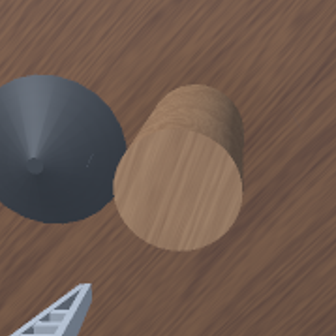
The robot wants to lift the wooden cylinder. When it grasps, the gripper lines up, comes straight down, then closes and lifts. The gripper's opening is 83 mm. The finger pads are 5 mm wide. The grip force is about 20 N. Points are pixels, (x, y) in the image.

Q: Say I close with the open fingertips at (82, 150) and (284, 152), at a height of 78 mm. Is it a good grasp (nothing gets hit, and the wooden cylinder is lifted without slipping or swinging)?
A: Yes.
